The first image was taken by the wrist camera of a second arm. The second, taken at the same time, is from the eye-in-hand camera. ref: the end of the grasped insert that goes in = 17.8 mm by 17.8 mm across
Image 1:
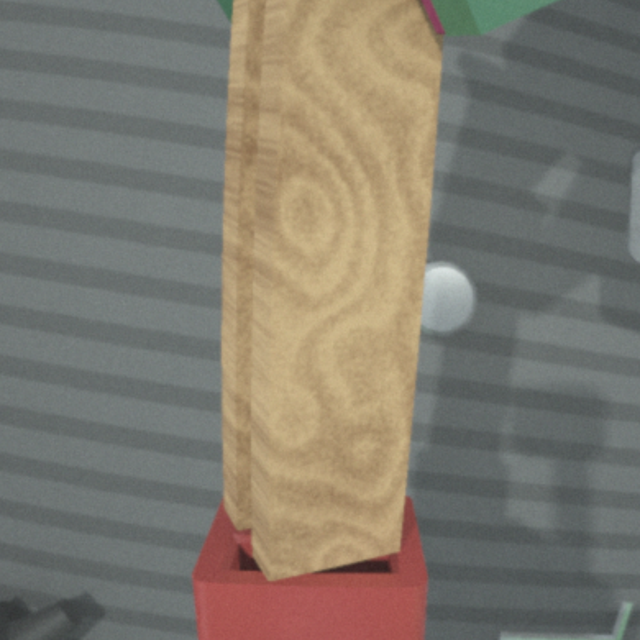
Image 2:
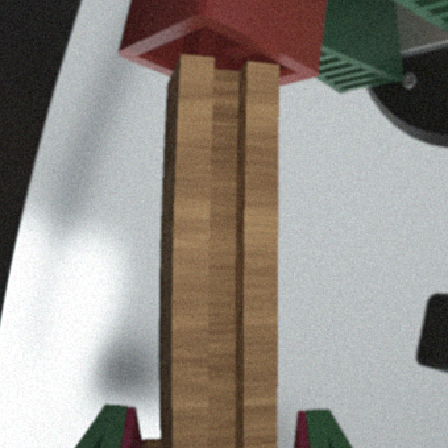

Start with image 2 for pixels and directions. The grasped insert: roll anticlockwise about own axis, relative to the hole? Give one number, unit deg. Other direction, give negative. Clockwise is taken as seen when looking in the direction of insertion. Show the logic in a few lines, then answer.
Across its leading end, its midline runs from (173, 70) to (264, 79)
Matched to the hole, that would run from (181, 64) to (254, 85)
So it's rolled about 26° anticlockwise
Answer: 26
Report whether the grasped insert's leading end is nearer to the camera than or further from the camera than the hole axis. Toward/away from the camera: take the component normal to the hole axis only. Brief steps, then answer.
Image 2: leading end at (219, 74), hole at (215, 63)
Image 1: leading end at (308, 530), hole at (313, 533)
Let g be the gap along the axis, d the offset away from image 2's camera, and s the offset to the right in image 2
s ≈ 1.2 mm
In image 2 it looks 2.0 mm out along the axis: 0.93 g + 0.38 d = 2.0
In image 1 it looks -0.7 mm across the axis (right is positive): -0.85 d + 0.53 s = -0.7
Solving: g = 1.5 mm, d = 1.6 mm
Answer: further
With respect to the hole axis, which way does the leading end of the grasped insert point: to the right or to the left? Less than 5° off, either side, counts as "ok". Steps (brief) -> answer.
Leading end at (219, 74)
50 mm back along its center line: (214, 345)
If it were straight, that would be at (179, 343)
The difference has a component of 35.5 px to the right
At about 5.68 px/mm, that's 35.5 / 5.68 = 6.2 mm
Its back end leans asin(6.2 / 50) = 7° that way, so its leading end points to the left
Answer: left
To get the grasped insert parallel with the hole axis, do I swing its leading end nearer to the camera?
no
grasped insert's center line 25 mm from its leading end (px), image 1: (314, 353)
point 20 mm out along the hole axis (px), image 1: (313, 392)
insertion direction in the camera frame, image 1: [-0.02, 0.99, 0.17]
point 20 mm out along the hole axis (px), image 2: (198, 166)
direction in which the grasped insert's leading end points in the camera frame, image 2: [0.00, -0.98, 0.22]
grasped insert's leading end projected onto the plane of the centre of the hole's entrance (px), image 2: (221, 67)
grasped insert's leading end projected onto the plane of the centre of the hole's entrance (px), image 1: (308, 539)
